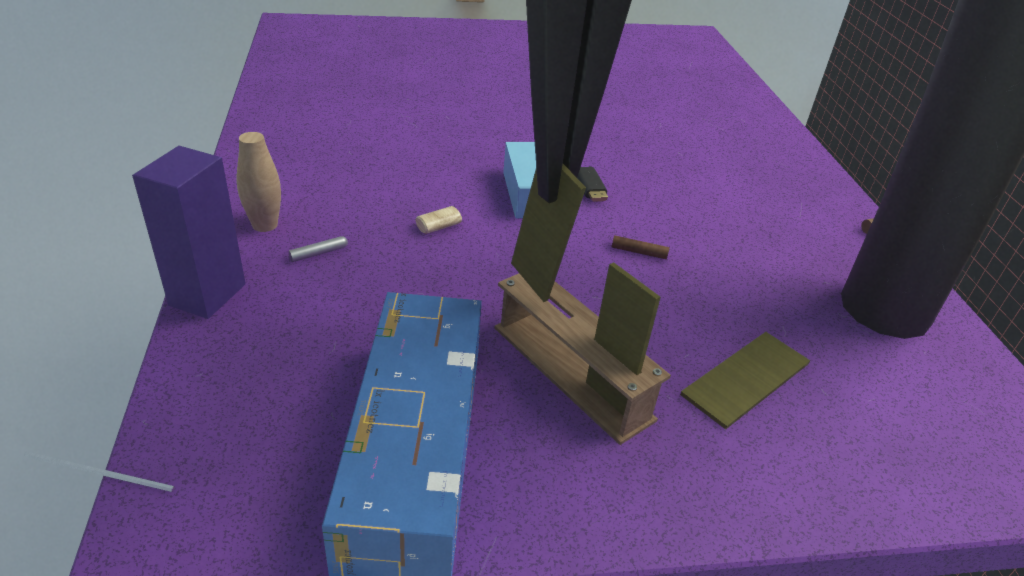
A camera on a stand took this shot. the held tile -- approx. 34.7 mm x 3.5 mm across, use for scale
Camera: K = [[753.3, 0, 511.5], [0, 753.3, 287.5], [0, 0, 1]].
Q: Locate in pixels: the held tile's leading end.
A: [529, 281]
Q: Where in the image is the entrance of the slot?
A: [552, 301]
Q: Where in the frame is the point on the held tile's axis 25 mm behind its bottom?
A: [537, 254]
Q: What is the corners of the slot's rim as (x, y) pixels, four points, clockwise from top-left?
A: [531, 287], [536, 284], [574, 315], [569, 318]
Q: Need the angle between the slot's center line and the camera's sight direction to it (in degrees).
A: 50
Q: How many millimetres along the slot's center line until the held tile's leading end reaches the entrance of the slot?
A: 10.8 mm
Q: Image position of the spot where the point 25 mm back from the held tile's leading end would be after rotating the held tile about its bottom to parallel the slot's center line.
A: [533, 248]
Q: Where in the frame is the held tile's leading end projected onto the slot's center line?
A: [554, 287]
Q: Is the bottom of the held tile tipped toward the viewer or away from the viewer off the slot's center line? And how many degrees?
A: 9 degrees away
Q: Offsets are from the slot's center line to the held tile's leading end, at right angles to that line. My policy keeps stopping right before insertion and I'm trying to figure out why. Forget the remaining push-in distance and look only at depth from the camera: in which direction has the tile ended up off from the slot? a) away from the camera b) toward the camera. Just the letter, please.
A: a
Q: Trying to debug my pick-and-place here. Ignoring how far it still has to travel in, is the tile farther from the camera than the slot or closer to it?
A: Farther
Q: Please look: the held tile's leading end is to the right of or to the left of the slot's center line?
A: left
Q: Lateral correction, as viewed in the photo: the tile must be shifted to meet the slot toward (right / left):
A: Right
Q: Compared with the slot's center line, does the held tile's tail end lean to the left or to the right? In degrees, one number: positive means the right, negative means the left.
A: 7
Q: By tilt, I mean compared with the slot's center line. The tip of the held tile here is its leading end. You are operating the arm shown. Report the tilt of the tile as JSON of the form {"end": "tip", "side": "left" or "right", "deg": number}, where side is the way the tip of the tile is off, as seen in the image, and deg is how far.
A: {"end": "tip", "side": "left", "deg": 7}
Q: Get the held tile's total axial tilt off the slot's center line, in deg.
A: 12
